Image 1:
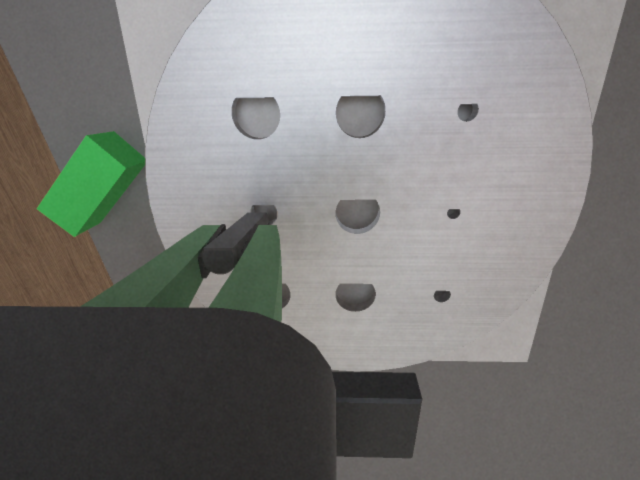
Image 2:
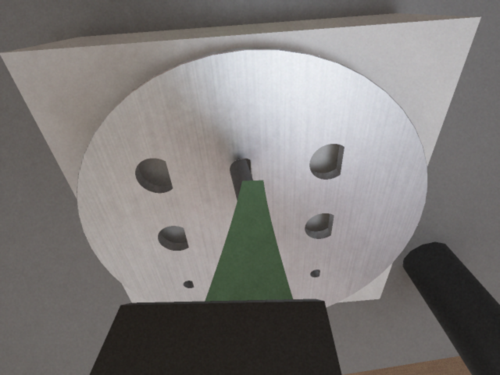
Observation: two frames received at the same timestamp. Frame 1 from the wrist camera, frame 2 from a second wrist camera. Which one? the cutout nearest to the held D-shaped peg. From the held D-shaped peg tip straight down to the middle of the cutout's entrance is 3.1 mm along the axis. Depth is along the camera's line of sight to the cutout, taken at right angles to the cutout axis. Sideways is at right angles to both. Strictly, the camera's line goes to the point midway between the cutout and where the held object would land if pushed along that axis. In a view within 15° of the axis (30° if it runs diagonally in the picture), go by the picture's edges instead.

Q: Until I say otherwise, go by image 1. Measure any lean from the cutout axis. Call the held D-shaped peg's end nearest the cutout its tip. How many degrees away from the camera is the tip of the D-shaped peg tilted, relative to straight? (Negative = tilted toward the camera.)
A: 7°
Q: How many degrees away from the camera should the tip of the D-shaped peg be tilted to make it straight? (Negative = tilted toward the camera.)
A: -7°
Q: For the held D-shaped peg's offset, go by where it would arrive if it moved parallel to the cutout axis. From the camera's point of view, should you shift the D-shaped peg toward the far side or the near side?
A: The near side
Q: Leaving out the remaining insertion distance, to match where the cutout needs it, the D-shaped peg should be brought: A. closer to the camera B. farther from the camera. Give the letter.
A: A
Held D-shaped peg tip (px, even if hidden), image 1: (257, 218)
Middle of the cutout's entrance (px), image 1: (264, 213)
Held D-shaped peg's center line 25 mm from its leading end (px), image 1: (244, 232)
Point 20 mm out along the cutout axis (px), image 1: (254, 229)
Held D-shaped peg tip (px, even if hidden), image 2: (240, 168)
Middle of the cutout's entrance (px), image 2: (243, 169)
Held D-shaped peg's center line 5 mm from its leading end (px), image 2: (242, 173)
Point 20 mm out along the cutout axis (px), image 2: (245, 193)
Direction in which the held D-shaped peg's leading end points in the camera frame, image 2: [-0.19, -0.56, 0.81]
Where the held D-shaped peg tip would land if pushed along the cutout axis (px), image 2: (240, 165)
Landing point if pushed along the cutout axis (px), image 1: (258, 216)
